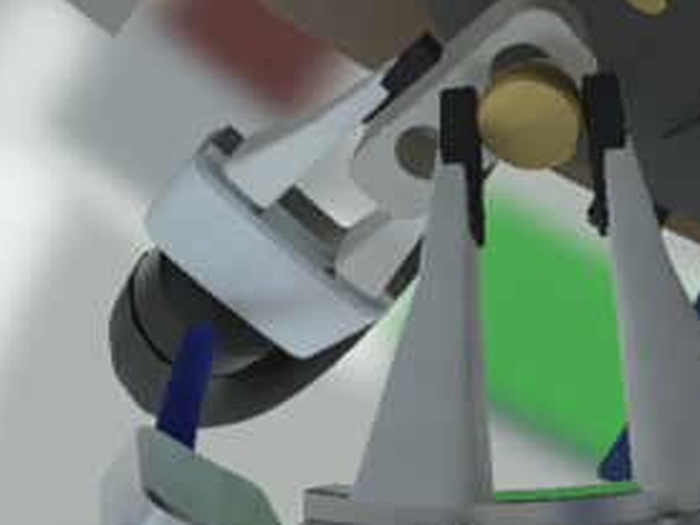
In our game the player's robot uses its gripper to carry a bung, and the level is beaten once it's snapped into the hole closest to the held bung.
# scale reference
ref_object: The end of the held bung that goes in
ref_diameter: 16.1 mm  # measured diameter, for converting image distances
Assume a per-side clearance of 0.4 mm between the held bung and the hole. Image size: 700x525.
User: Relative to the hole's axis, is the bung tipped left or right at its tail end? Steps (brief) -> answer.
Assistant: Leading end at (543, 81)
20 mm back along its center line: (530, 119)
If it were straight, that would be at (546, 119)
The difference has a component of 16.1 px left
At about 4.82 px/mm, that's 16.1 / 4.82 = 3.3 mm
Its tail end leans asin(3.3 / 20) = 9° that way, so its leading end points right
Final answer: left

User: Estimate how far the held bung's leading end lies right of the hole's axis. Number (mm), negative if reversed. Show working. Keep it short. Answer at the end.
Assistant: Leading end at (543, 81), hole at (522, 75)
Gap along the axis ≈ 2.7 mm
Pushed straight in, it lands at (543, 76)
Its miss has a component of 21.0 px right
Scale that way ≈ 4.11 px/mm
Offset = 21.0 / 4.11 = 5.1 mm
Final answer: 5.1

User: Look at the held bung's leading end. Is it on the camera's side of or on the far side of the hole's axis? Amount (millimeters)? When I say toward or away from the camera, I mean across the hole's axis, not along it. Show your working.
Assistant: Leading end at (543, 81), hole at (522, 75)
Gap along the axis ≈ 2.7 mm
Pushed straight in, it lands at (543, 76)
Its miss has a component of 2.0 px away from the camera
Scale that way ≈ 3.78 px/mm
Offset = 2.0 / 3.78 = 0.5 mm
Final answer: far side, 0.5 mm

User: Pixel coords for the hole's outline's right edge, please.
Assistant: (556, 74)

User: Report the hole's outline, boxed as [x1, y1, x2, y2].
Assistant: [487, 43, 556, 106]

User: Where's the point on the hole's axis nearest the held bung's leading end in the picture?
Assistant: (522, 80)
